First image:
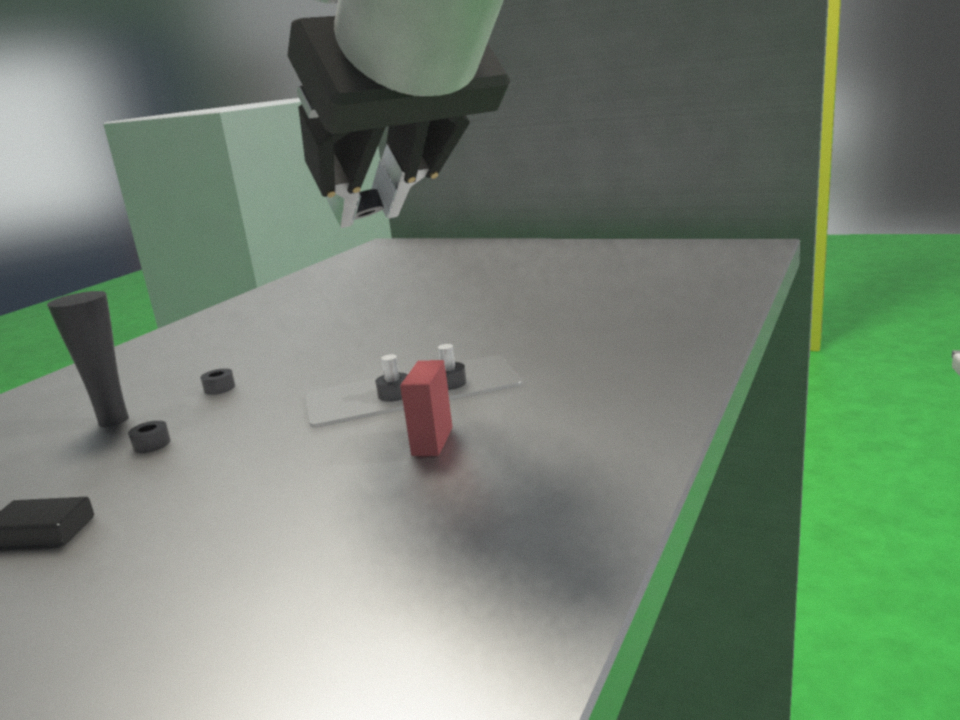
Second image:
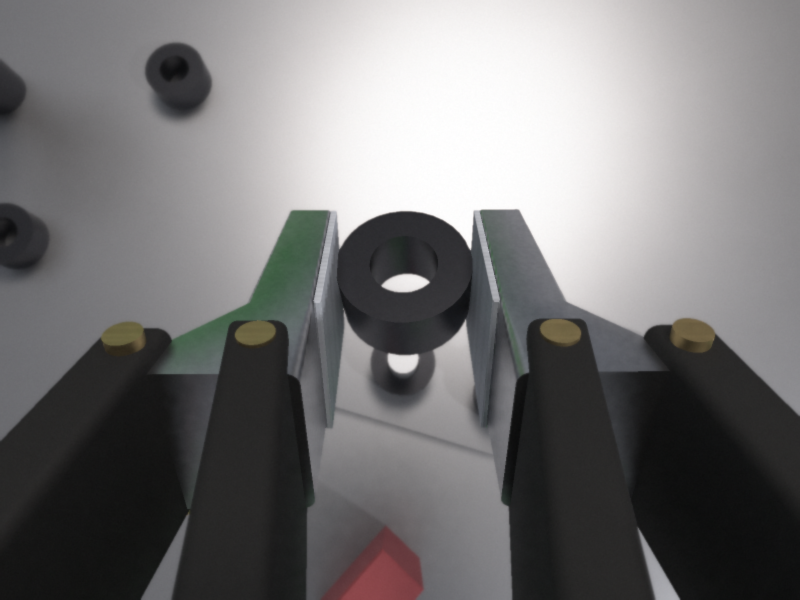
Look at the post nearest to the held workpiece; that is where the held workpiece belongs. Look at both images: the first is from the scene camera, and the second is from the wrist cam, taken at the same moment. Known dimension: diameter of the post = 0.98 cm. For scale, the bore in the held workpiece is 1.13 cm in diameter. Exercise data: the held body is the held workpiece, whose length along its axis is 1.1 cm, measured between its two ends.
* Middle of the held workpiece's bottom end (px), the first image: [366, 213]
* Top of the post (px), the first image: [388, 357]
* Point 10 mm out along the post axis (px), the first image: [386, 342]
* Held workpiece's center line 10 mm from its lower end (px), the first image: [361, 197]
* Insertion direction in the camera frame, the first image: [0.10, 0.93, 0.36]
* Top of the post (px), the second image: [403, 357]
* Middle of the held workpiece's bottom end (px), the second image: [406, 300]
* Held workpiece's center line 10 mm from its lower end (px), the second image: [404, 268]
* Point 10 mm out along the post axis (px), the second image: [403, 354]
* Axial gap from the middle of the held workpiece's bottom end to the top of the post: 93 mm
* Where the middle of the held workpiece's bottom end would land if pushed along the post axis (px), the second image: [404, 354]
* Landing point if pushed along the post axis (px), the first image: [388, 356]

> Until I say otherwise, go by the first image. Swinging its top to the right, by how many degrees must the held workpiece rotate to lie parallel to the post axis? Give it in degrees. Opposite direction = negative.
11

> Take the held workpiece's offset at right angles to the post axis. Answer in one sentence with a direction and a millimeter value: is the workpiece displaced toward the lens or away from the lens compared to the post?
It is displaced 1 mm away from the lens.

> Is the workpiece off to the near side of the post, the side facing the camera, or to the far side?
far

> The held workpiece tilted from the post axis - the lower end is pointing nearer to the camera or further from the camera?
Nearer

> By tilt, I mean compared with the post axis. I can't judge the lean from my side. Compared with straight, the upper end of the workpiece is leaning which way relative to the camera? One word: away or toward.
away

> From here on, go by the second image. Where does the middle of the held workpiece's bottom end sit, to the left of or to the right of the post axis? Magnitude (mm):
0 mm
